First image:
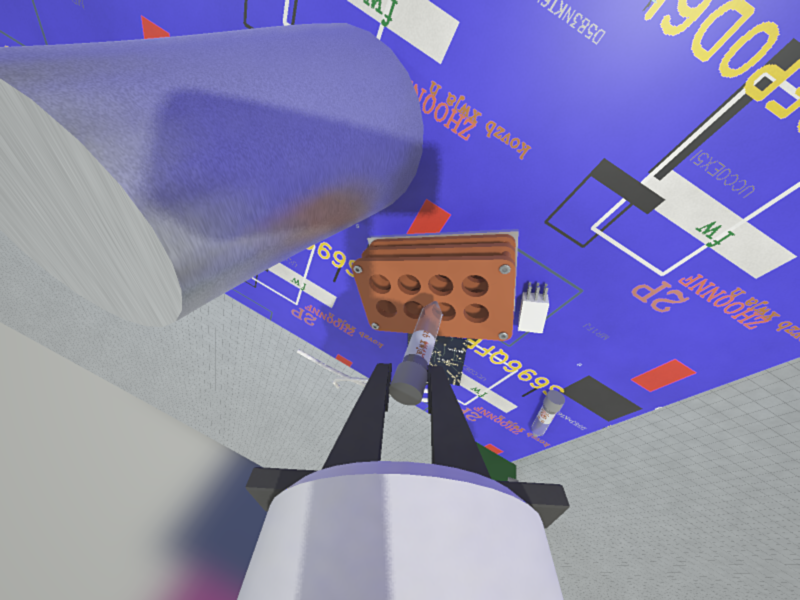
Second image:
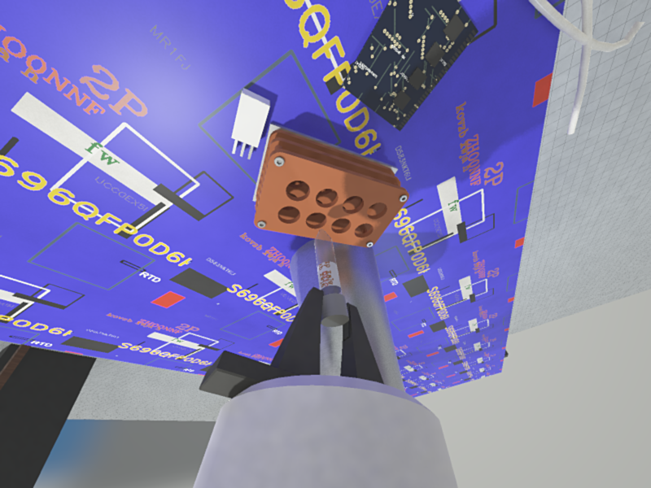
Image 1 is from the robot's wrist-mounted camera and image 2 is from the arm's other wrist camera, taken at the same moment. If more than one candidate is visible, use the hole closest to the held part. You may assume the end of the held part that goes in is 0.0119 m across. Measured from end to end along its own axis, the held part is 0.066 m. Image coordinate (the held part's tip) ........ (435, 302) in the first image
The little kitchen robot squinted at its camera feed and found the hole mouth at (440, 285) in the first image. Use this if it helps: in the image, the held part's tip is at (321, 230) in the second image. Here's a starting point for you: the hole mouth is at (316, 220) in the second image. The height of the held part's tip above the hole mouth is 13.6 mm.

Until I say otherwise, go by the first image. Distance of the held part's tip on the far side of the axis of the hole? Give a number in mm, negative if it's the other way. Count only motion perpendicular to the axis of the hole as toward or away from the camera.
+3.3

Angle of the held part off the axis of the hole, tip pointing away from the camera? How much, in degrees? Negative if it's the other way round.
+2.5

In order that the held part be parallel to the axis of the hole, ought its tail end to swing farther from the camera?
yes

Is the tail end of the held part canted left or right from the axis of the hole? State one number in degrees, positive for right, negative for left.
+1.0

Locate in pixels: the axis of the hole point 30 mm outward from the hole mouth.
(429, 316)

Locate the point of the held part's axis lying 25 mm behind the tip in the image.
(426, 330)

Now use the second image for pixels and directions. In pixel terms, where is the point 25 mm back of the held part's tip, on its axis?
(325, 258)

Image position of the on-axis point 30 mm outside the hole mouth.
(322, 250)

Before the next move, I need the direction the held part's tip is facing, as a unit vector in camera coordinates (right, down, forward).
[-0.12, -0.73, 0.68]

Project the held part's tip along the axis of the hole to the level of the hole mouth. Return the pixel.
(318, 217)

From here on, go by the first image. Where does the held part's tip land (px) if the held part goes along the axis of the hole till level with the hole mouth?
(440, 289)
